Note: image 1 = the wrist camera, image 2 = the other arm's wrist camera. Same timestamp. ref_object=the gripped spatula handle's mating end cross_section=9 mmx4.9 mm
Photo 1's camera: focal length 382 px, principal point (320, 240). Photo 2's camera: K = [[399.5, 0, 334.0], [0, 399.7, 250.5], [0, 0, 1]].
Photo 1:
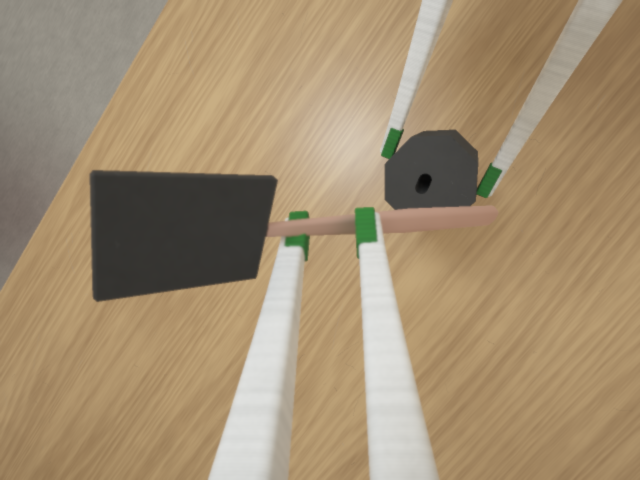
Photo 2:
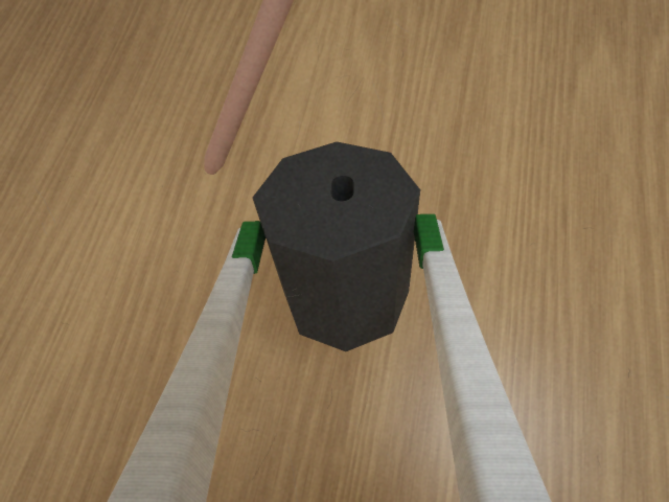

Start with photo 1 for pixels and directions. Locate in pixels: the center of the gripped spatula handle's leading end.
(493, 215)
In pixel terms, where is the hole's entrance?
(423, 183)
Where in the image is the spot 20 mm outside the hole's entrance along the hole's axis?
(417, 192)
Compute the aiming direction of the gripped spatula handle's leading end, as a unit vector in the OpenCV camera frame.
[0.81, -0.07, 0.59]
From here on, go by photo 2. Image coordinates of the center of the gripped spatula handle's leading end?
(211, 167)
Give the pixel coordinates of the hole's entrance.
(342, 188)
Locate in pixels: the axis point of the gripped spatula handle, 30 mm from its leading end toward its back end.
(251, 65)
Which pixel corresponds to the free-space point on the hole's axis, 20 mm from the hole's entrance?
(336, 125)
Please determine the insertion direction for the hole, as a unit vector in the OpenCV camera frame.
[0.08, 0.62, 0.78]
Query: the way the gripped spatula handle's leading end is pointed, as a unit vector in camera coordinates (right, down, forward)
[-0.49, 0.58, 0.65]
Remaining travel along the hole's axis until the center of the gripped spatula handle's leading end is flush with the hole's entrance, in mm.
10.4 mm
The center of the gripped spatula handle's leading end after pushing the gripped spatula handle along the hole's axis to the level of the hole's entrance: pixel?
(223, 196)
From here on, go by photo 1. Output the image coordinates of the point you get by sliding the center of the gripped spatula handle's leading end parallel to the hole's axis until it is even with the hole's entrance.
(492, 209)
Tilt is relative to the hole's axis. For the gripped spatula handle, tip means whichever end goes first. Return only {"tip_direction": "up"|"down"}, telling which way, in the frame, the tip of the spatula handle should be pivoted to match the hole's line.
{"tip_direction": "up"}
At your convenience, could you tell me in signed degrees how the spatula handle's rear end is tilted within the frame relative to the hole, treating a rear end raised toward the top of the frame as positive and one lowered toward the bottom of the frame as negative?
+7.1°
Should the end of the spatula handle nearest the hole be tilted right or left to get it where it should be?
left
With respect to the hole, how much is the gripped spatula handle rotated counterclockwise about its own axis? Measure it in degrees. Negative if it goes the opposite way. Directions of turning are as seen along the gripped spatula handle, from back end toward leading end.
1.4
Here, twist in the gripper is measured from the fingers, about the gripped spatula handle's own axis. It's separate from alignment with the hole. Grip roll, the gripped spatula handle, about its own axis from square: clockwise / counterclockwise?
Clockwise
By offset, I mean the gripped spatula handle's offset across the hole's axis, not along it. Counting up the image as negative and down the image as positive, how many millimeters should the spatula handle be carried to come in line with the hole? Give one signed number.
-9.7 mm
